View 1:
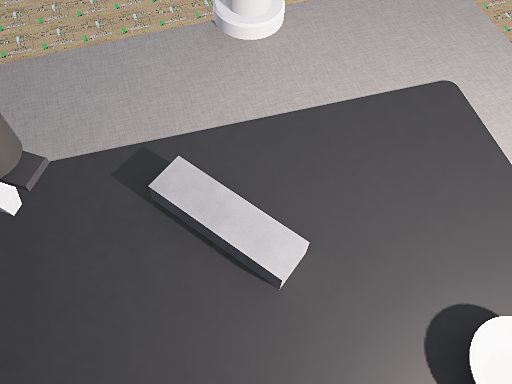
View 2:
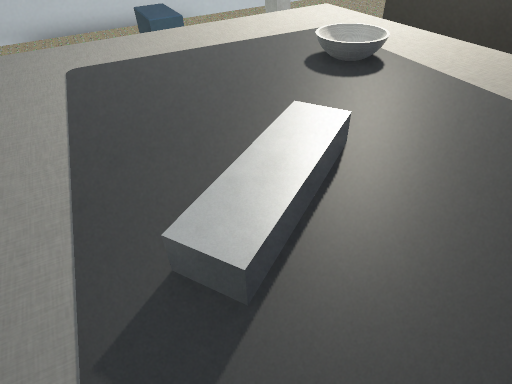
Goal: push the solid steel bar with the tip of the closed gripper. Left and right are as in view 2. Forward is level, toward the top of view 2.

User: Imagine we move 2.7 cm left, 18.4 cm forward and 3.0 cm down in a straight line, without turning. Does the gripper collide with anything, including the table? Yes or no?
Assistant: Yes
